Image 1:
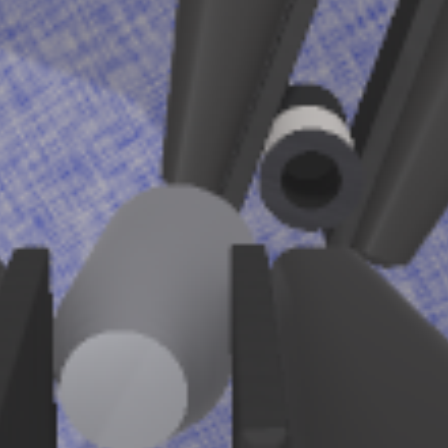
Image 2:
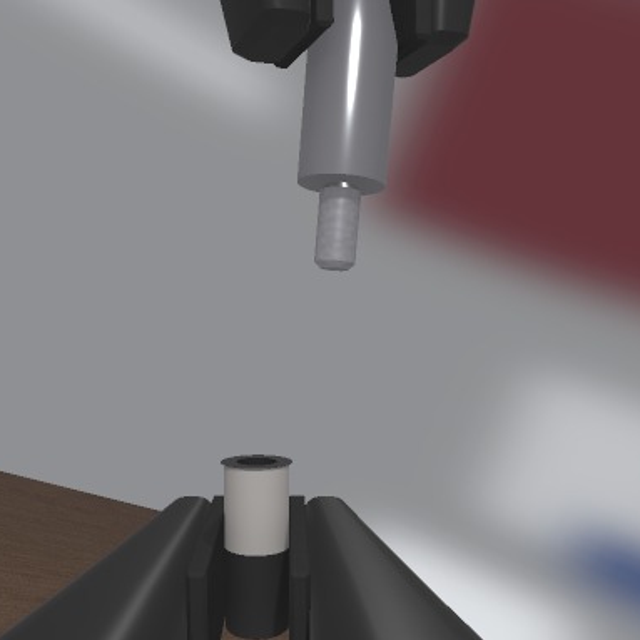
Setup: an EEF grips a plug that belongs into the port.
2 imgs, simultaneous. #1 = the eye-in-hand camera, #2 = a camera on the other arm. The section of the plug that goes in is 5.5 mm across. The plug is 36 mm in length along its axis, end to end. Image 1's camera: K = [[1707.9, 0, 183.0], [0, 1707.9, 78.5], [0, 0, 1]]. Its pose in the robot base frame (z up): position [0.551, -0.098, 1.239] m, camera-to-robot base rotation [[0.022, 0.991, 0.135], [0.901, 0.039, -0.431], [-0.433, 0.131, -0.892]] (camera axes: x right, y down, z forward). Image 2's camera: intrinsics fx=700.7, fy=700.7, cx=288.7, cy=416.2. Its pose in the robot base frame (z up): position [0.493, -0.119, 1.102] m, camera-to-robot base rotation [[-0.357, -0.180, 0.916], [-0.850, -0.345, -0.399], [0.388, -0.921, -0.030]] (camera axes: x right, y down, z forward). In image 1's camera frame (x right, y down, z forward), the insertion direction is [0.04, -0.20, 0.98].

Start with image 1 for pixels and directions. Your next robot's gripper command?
Swing the plug's tail end 5 deg to the right, pivoting on its tip. Move the plug 10 mm to the right and 4 mm toward the bottom of the picture. Then slide it straight in.
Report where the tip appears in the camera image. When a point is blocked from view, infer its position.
(196, 219)
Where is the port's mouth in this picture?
(311, 180)
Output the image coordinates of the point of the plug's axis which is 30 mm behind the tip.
(138, 356)
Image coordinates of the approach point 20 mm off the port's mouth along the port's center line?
(318, 241)
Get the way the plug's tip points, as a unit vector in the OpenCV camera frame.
[0.13, -0.20, 0.97]
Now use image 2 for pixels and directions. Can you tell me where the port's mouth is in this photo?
(256, 461)
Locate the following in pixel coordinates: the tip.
(334, 269)
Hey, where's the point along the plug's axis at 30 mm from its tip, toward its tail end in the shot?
(353, 36)
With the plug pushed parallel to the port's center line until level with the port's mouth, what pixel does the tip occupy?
(332, 461)
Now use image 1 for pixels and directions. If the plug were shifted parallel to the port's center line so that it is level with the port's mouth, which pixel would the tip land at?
(206, 141)
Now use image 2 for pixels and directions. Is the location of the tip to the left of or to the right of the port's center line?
Right
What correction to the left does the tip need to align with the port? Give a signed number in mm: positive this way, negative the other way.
11
